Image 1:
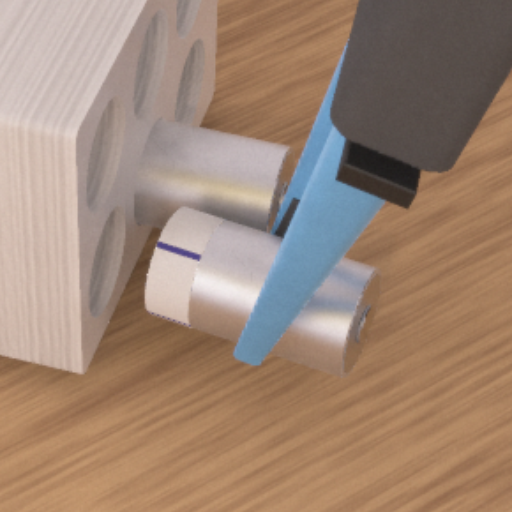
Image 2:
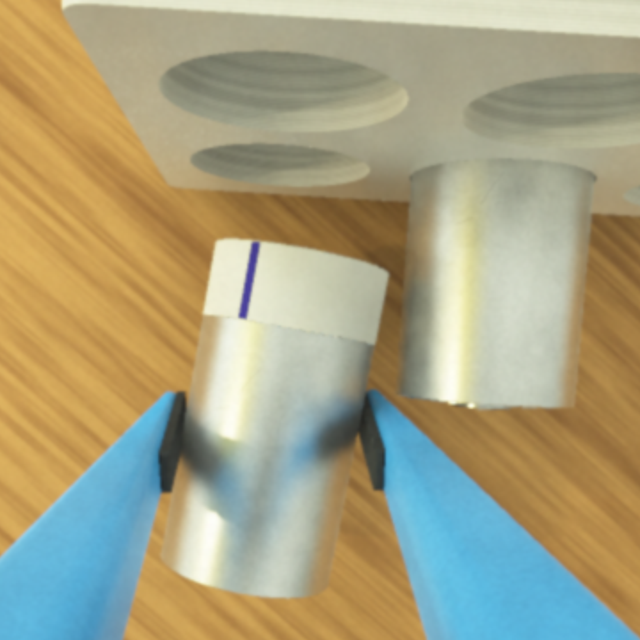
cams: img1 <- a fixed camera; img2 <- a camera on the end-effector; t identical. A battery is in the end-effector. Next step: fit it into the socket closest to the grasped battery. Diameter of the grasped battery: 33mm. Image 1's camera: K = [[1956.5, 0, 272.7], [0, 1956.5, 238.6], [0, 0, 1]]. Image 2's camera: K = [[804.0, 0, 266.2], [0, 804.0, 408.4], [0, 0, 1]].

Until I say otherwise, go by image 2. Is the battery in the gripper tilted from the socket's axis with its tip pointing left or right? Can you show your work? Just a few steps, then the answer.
Tip at (302, 257)
50 mm back along its center line: (254, 514)
If it were straight, that would be at (285, 518)
The difference has a component of 31.1 px left
At about 5.17 px/mm, that's 31.1 / 5.17 = 6.0 mm
Its tail end leans asin(6.0 / 50) = 7° that way, so its tip points right
Final answer: right
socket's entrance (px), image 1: (107, 261)
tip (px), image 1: (167, 260)
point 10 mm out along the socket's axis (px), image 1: (140, 269)
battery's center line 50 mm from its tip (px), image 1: (326, 311)
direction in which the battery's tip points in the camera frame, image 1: [-0.93, -0.30, 0.23]
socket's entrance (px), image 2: (279, 167)
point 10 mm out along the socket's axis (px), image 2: (276, 221)
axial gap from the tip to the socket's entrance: 16.6 mm
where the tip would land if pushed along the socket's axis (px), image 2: (308, 168)
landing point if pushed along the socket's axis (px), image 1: (113, 247)
